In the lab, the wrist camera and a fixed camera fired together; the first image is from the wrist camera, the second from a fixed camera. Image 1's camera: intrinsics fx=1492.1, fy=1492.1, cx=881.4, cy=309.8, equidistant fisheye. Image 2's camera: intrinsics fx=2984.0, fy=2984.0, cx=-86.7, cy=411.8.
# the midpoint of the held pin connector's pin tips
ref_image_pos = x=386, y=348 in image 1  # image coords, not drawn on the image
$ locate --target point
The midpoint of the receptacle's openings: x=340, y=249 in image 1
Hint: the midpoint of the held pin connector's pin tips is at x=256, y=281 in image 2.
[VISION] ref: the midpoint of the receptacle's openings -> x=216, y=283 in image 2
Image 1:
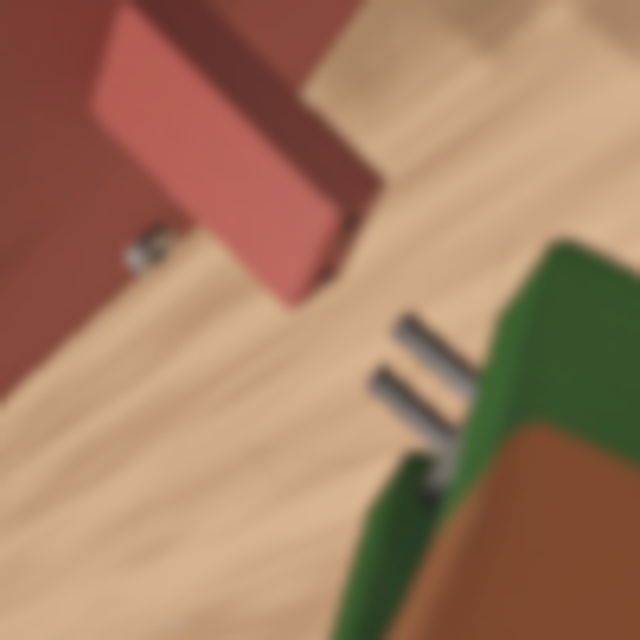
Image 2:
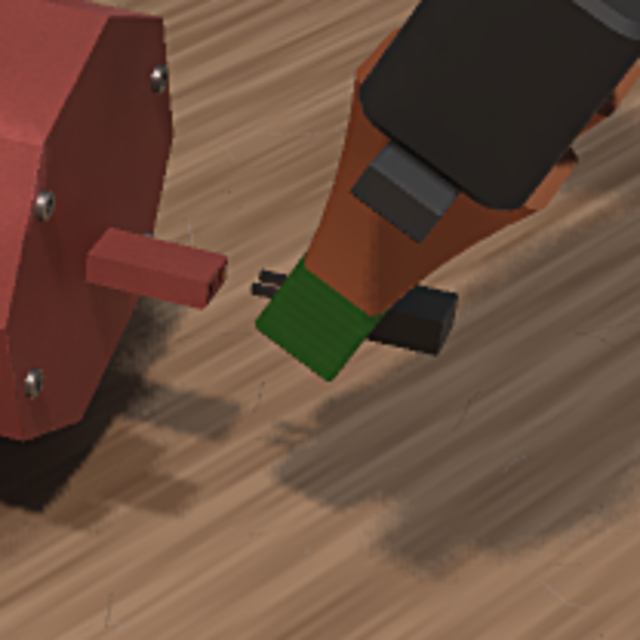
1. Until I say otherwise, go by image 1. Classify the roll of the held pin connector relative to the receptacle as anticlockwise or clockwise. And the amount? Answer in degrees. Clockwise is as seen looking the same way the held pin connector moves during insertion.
clockwise, 3°
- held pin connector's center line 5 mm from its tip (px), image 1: x=445, y=400
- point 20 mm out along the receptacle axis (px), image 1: x=568, y=463
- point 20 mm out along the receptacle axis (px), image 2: x=333, y=311
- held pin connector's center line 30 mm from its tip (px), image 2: x=437, y=322
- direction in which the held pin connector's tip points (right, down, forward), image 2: [-0.93, -0.23, 0.29]
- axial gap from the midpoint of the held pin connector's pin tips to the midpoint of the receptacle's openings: 6.8 mm
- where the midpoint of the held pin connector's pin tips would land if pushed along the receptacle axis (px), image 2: x=216, y=272
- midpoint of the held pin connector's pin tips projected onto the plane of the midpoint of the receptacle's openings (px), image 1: x=310, y=275
